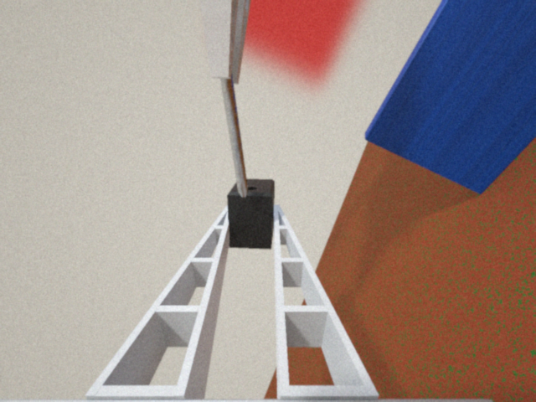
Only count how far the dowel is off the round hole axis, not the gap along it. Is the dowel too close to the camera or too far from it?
Too close
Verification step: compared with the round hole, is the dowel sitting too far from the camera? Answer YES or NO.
NO
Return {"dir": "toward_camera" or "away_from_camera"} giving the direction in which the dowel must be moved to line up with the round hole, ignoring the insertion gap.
{"dir": "away_from_camera"}
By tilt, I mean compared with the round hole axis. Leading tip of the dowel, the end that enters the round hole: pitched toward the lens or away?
Away
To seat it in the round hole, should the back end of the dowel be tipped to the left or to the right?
right
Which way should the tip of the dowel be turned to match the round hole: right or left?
Left
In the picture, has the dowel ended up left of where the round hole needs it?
Yes
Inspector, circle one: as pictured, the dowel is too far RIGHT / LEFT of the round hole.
Left
